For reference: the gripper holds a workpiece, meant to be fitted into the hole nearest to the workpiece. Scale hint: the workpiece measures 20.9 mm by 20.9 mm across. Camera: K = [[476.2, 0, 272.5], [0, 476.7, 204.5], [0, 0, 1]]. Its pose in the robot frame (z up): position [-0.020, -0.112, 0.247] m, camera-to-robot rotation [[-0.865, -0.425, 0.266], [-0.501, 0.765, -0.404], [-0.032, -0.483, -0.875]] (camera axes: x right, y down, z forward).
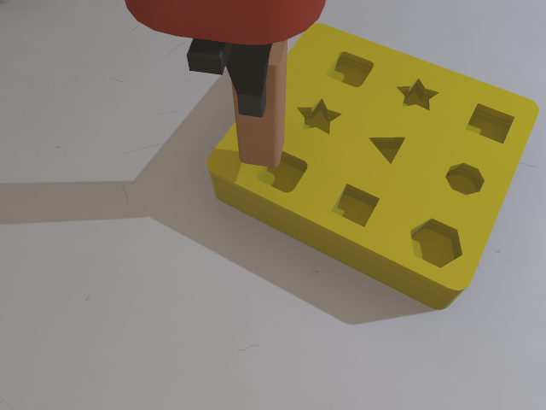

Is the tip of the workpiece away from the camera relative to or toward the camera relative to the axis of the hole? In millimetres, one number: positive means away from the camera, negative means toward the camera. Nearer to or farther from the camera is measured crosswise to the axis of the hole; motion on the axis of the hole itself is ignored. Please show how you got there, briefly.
Leading end at (262, 149), hole at (281, 170)
Gap along the axis ≈ 13.5 mm
Pushed straight in, it lands at (263, 163)
Its miss has a component of 7.7 px away from the camera
Scale that way ≈ 1.55 px/mm
Offset = 7.7 / 1.55 = 5.0 mm
Answer: 5.0
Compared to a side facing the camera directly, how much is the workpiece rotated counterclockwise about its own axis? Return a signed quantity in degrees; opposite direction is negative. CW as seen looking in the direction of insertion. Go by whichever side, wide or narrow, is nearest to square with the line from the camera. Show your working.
Across its leading end, its midline runs from (242, 146) to (281, 152)
Square to the camera, that would run from (241, 149) to (282, 148)
So it's rolled about 12° clockwise
Answer: -12
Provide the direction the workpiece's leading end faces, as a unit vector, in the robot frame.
[0.02, 0.04, -1.00]
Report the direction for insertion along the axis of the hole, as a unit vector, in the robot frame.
[0.00, 0.00, -1.00]
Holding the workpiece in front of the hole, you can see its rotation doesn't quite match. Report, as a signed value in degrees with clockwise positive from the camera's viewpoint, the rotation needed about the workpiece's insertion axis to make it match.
+20 degrees
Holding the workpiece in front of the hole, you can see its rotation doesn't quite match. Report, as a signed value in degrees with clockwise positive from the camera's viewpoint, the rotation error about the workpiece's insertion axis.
-20 degrees
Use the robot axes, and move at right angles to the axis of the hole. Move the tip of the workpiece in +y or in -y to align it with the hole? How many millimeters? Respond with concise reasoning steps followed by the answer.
Move right ≈ 9.8 mm, along [-0.84, -0.54, 0.00]
Move away from the camera ≈ -4.9 mm, along [0.54, -0.84, 0.00]
y: 9.8 × -0.54 + -4.9 × -0.84 = -1.2 mm
Answer: -y, 1.2 mm
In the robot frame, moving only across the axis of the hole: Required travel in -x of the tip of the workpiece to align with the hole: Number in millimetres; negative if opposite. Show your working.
Move right ≈ 9.8 mm, along [-0.84, -0.54, 0.00]
Move away from the camera ≈ -4.9 mm, along [0.54, -0.84, 0.00]
x: 9.8 × -0.84 + -4.9 × 0.54 = -10.9 mm
Answer: 10.9
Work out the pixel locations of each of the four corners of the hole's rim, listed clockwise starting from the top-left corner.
(274, 147), (310, 163), (290, 195), (253, 177)
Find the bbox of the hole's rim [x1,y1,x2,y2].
[253, 147, 310, 195]
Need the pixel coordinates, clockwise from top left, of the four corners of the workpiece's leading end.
(246, 130), (285, 136), (278, 168), (238, 162)
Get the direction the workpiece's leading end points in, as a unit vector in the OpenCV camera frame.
[0.00, 0.50, 0.86]
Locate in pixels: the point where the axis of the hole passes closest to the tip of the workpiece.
(281, 156)
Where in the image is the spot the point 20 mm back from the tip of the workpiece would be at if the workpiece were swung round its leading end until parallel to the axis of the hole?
(259, 124)
